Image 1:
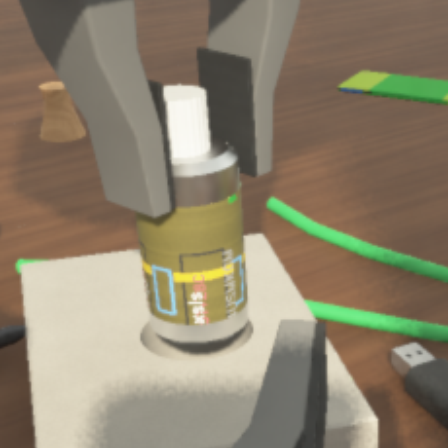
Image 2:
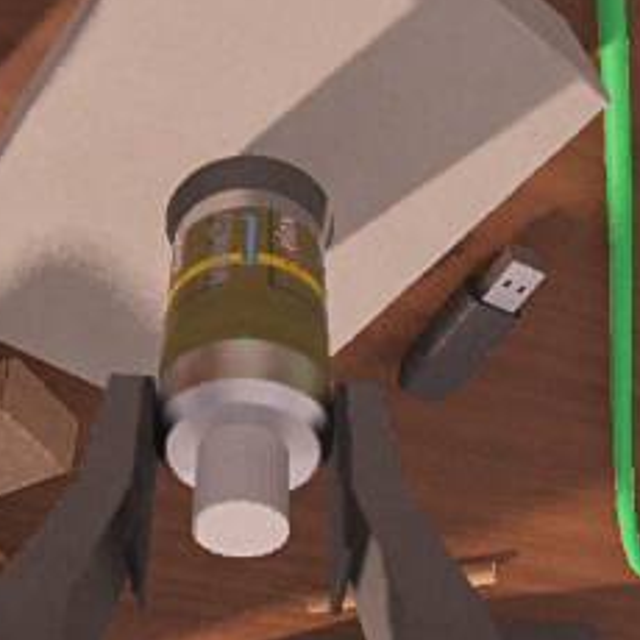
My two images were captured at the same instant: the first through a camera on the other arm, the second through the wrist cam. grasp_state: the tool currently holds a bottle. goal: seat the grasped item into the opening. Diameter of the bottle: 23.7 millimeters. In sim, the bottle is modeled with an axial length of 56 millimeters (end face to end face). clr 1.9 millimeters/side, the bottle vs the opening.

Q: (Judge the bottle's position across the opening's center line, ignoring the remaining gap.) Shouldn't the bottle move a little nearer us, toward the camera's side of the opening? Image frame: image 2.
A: Yes

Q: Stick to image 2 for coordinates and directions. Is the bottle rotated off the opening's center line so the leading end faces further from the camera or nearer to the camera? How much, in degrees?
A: 0.0°
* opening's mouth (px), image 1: [197, 331]
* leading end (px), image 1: [200, 324]
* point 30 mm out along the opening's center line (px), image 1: [185, 217]
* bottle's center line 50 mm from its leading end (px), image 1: [180, 121]
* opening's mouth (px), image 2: [249, 225]
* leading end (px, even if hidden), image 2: [248, 242]
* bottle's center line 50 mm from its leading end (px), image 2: [241, 490]
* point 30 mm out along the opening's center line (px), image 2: [246, 355]
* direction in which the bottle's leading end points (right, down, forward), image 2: [0.04, -0.77, 0.64]
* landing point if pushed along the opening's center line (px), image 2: [249, 232]
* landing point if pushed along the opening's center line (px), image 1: [201, 333]
